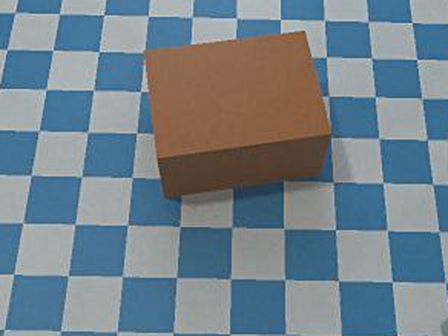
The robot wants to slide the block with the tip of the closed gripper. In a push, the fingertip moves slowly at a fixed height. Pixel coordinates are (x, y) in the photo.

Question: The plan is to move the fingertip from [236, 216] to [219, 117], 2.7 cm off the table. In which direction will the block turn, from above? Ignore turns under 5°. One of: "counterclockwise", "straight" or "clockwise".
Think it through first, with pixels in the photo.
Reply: In the photo, it goes mostly up.
The center of mass is at [234, 114]. Projected to the push's height, it's at [234, 108].
The push's line passes left of the center of mass.
Pushing up, left of the center of mass, turns it clockwise.
Answer: clockwise
